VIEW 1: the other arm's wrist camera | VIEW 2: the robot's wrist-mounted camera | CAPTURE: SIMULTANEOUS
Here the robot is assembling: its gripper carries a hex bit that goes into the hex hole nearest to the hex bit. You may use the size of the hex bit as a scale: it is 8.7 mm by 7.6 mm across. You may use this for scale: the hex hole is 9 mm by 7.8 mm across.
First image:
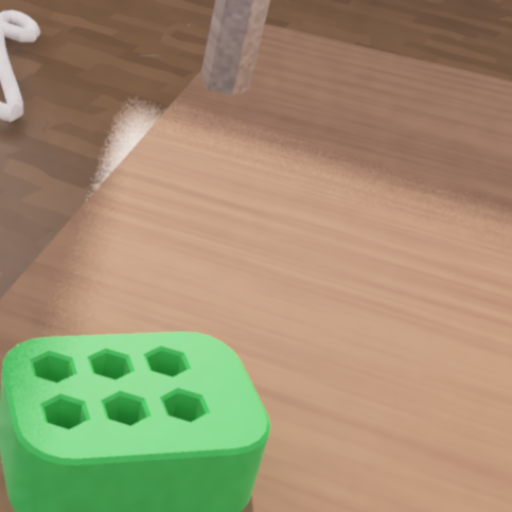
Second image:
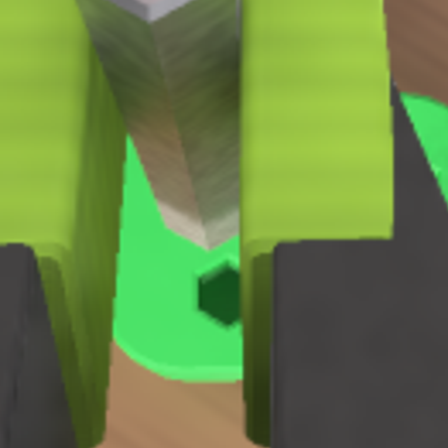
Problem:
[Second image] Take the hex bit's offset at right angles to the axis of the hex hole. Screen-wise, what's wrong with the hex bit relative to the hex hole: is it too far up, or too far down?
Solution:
It's too far up on the screen.

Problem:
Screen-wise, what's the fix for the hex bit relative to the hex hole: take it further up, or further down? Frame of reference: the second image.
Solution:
Take it further down on the screen.
